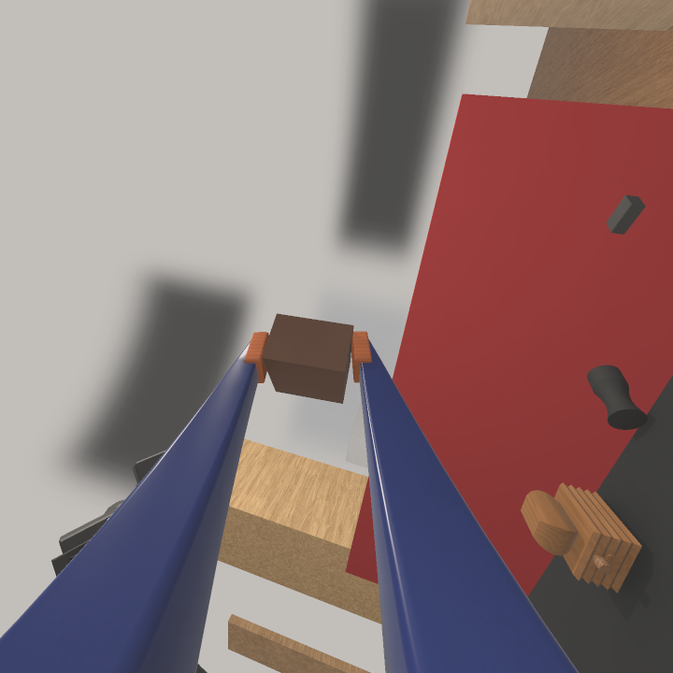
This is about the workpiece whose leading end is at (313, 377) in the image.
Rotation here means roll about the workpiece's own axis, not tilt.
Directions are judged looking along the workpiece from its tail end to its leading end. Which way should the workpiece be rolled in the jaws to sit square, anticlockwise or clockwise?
anticlockwise
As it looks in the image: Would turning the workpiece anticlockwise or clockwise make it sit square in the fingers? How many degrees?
anticlockwise, 11.0°
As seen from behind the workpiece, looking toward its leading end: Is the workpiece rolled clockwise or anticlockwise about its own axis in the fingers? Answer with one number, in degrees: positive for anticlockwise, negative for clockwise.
-11.0
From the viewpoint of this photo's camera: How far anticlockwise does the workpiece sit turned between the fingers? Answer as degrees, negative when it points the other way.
-11.0
